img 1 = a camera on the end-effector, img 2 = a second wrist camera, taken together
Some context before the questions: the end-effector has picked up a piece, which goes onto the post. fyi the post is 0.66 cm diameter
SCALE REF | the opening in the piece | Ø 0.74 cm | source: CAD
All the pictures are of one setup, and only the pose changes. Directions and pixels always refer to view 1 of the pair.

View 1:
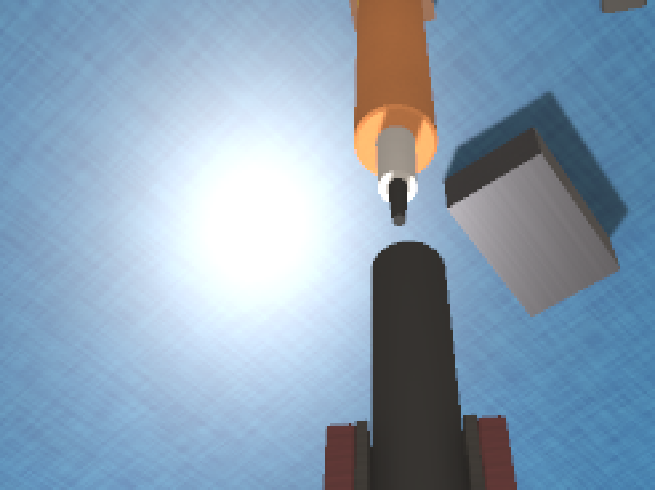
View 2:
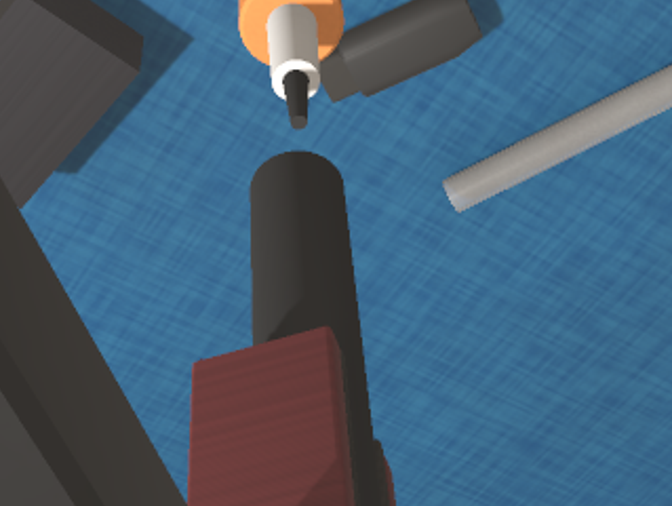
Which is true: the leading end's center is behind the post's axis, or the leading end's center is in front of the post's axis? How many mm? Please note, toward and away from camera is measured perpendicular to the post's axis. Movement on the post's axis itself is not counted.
1.0 mm behind
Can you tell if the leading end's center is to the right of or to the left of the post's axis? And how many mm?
1.0 mm right
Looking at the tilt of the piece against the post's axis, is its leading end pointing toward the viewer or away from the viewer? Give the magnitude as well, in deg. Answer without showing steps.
0.0°

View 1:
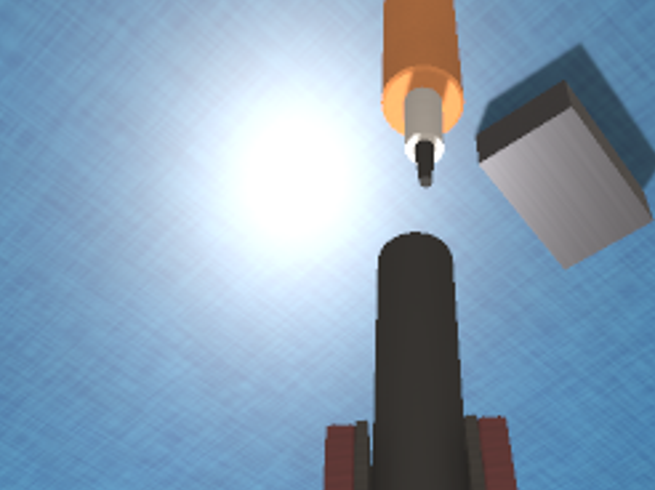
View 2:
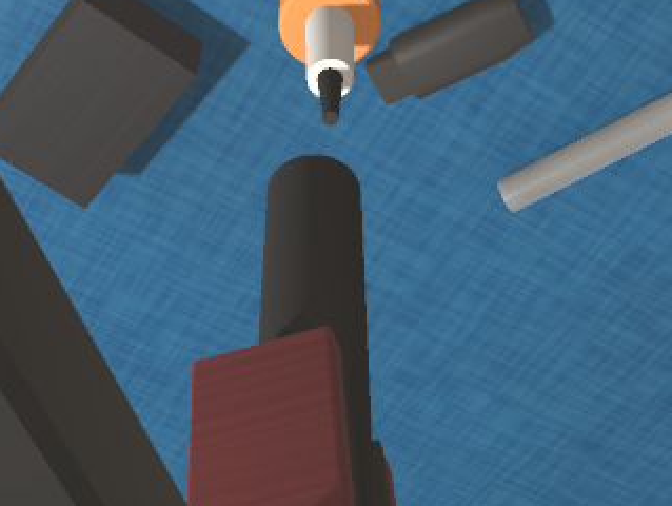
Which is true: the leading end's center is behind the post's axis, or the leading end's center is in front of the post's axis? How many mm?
1.5 mm behind
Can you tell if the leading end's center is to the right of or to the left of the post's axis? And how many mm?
1.8 mm left
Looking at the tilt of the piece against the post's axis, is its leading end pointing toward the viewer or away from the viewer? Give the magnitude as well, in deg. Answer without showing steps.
0.0°

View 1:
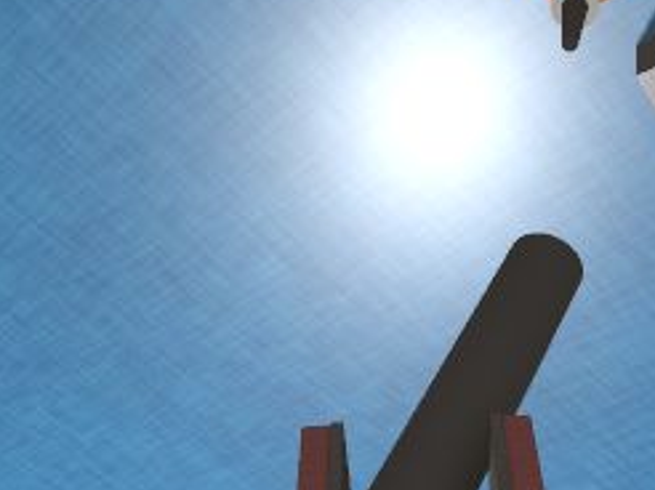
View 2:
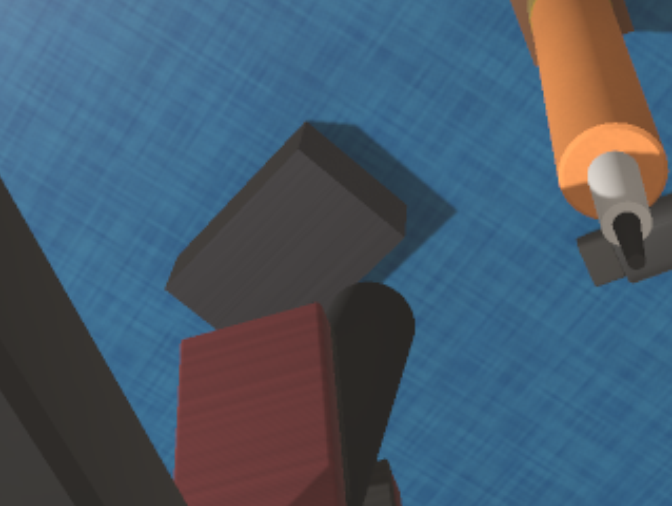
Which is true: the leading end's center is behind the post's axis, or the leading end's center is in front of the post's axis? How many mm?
30.8 mm behind
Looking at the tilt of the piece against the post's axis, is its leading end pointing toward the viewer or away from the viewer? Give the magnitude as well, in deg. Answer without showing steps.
0.9° toward
